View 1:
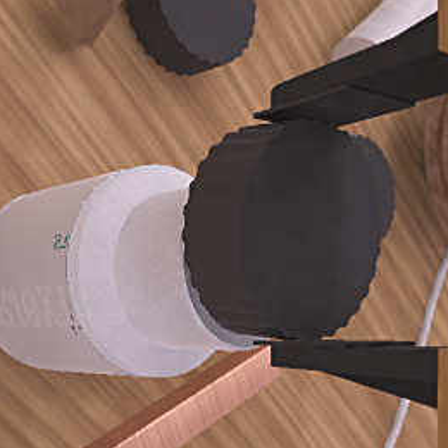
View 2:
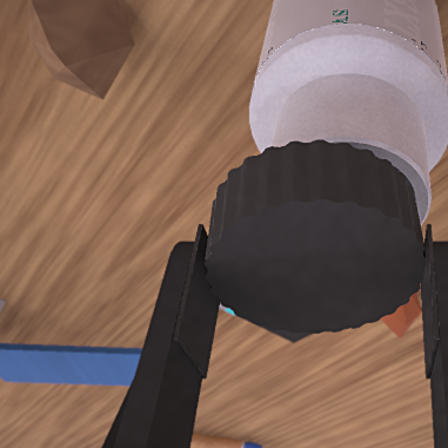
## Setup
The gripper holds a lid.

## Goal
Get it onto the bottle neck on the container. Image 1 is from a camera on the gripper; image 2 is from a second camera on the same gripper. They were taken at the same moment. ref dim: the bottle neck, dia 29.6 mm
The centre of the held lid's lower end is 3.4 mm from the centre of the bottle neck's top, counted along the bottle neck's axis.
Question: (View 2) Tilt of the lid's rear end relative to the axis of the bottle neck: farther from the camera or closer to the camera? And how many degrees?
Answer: 1 degree closer
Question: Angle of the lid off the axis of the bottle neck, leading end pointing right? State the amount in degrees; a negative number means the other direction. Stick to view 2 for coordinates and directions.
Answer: -5
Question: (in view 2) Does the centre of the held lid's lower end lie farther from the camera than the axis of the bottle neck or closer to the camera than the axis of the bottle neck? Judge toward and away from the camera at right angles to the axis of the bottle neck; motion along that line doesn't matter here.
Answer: farther
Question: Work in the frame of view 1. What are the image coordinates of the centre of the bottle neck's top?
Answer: [245, 264]
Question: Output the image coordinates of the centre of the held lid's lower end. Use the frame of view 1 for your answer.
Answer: [259, 231]
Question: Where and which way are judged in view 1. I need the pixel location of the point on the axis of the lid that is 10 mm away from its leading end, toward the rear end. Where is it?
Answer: [305, 232]
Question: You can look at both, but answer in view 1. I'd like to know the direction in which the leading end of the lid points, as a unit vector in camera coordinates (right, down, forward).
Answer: [-0.67, -0.09, 0.74]
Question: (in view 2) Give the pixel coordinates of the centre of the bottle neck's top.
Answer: [347, 205]
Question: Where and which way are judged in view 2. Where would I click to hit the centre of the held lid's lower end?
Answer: [316, 219]
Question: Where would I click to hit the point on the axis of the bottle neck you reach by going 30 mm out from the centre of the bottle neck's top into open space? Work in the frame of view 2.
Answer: [341, 357]
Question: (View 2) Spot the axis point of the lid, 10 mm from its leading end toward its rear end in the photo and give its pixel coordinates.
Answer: [318, 265]
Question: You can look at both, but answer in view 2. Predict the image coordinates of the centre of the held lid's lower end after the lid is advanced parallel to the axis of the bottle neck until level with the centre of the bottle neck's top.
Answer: [318, 205]
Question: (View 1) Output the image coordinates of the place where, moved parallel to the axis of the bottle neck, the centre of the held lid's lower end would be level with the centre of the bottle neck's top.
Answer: [244, 233]
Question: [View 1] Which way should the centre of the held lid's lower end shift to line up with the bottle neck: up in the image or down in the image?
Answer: down
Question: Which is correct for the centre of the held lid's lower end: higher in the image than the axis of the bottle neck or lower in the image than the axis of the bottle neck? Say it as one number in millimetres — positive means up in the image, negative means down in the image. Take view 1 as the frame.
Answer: 5
